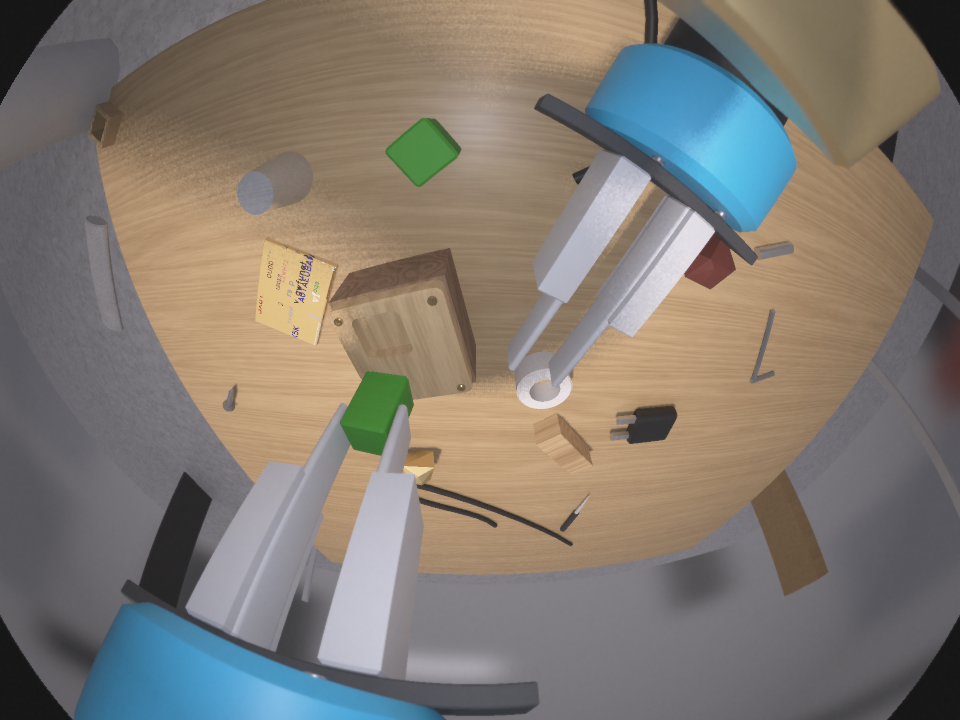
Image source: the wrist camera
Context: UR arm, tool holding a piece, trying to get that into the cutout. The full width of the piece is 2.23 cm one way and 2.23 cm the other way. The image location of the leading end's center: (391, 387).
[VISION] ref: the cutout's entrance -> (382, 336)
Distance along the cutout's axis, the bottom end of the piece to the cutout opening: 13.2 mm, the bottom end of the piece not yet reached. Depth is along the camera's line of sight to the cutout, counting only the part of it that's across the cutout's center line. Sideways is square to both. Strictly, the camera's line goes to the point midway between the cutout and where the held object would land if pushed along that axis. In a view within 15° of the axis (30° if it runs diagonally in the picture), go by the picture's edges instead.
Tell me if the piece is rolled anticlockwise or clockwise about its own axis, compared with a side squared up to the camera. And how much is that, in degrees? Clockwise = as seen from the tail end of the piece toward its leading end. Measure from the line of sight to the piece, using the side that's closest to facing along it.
anticlockwise, 27°
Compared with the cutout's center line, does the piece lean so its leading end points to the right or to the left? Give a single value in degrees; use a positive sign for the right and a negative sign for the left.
8
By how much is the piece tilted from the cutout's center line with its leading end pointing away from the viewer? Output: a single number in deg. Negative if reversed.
-7
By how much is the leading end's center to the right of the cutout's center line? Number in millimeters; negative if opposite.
12
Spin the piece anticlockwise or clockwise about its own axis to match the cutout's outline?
anticlockwise
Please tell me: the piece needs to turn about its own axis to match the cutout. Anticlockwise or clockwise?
anticlockwise
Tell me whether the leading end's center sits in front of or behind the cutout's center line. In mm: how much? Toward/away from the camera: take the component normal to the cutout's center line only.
behind, 19 mm
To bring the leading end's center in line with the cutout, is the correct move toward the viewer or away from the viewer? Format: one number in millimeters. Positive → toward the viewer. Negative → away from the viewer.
19
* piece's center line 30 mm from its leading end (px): (369, 436)
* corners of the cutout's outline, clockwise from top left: (349, 320), (397, 309), (414, 352), (369, 360)
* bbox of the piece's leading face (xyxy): [368, 370, 412, 403]
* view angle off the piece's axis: 53°
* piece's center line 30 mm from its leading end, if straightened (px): (379, 435)
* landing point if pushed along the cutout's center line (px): (395, 370)
